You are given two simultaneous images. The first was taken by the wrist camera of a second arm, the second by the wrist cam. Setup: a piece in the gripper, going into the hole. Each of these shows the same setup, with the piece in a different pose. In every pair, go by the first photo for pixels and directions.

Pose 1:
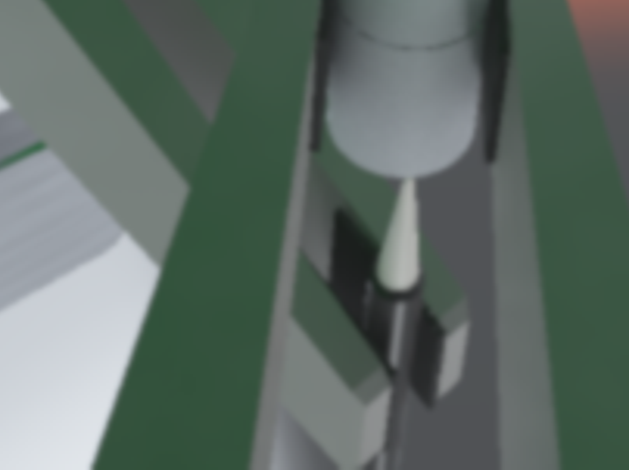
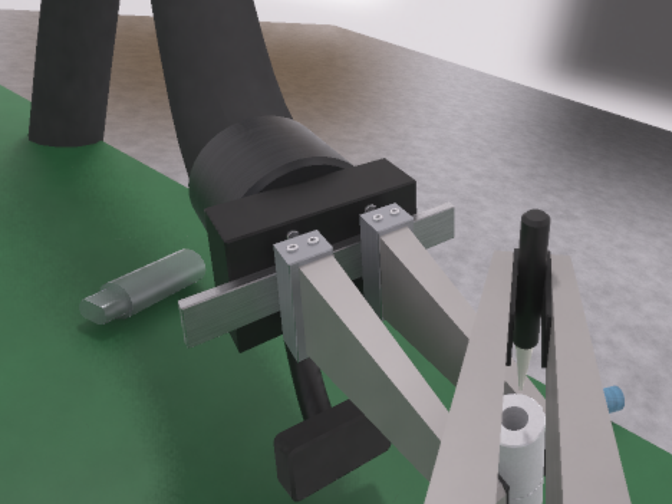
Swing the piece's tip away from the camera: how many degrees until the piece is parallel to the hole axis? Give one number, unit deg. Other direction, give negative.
5
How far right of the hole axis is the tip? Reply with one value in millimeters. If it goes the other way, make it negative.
1.7
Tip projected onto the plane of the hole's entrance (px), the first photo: (415,117)

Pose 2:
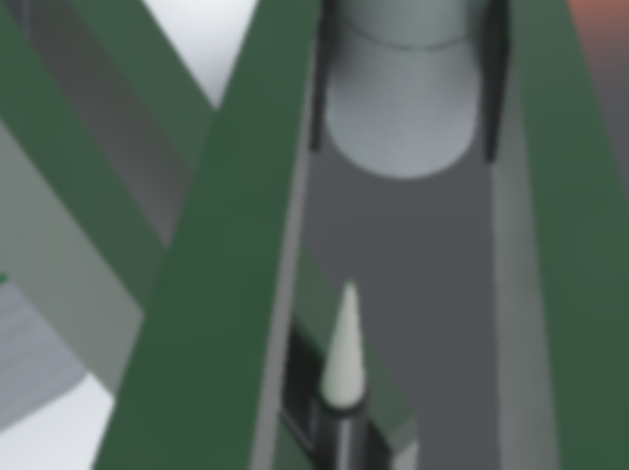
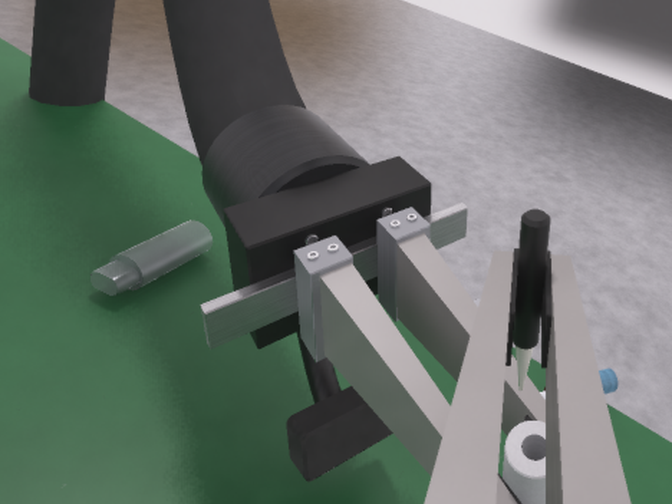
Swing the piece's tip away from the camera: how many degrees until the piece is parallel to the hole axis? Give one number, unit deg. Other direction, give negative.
0
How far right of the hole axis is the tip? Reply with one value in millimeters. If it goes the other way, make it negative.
-4.4
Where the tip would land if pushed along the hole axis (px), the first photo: (361,140)

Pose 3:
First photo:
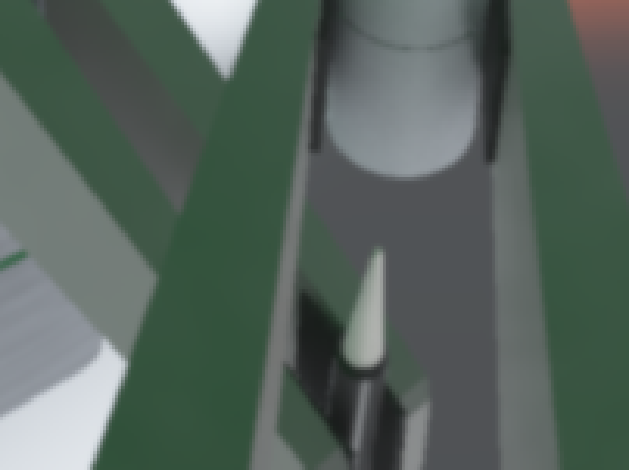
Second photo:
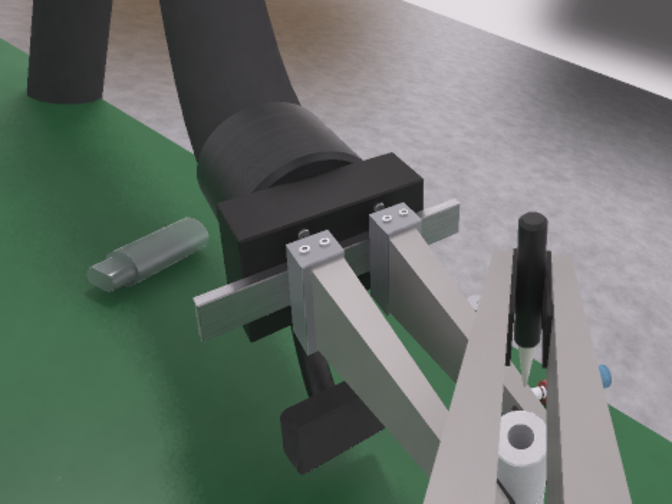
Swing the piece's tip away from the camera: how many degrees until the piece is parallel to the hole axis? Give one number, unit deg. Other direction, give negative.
1
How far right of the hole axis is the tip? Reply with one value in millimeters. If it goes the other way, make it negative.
-1.4
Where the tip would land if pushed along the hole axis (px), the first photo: (390,112)

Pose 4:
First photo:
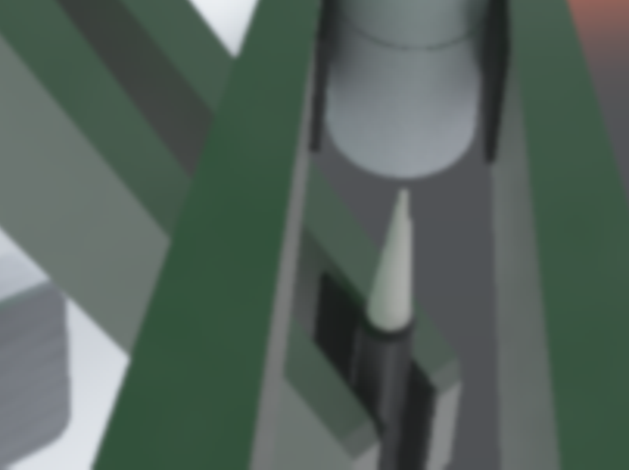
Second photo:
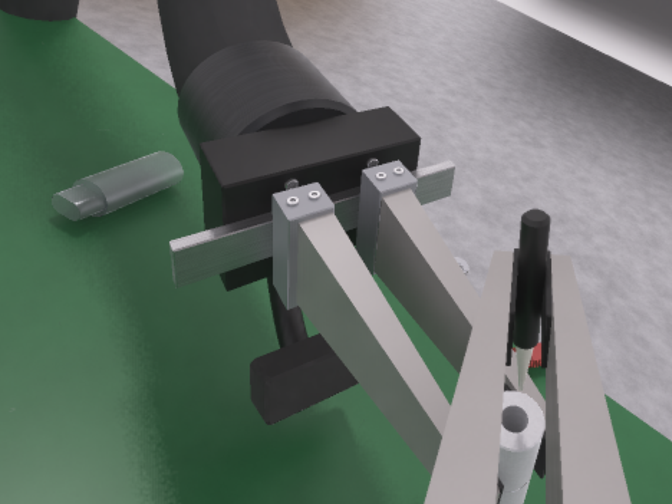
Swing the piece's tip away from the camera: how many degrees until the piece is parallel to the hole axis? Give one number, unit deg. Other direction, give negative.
-7
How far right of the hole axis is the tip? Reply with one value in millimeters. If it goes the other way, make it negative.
1.2
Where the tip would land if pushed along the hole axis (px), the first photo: (410,128)

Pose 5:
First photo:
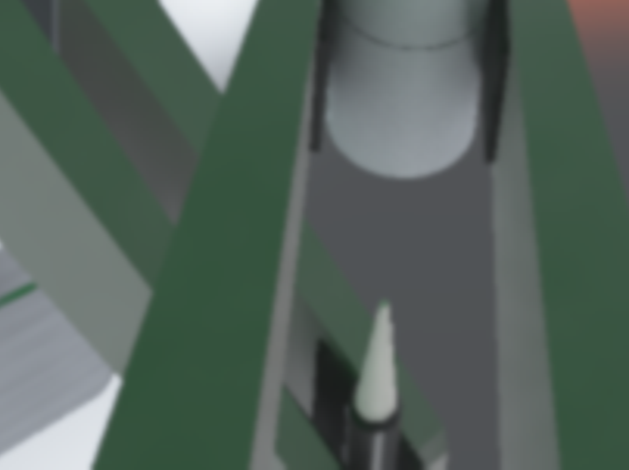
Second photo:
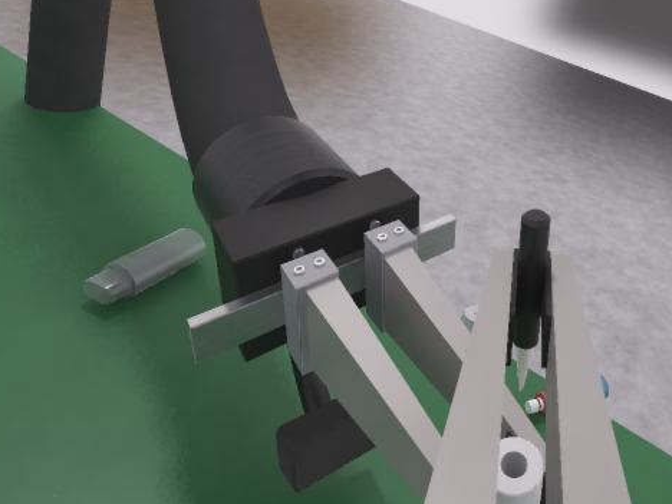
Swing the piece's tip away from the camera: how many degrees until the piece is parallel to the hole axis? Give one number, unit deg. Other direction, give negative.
0
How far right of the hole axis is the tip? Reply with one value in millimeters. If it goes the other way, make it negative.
0.0
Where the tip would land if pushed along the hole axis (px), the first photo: (400,119)
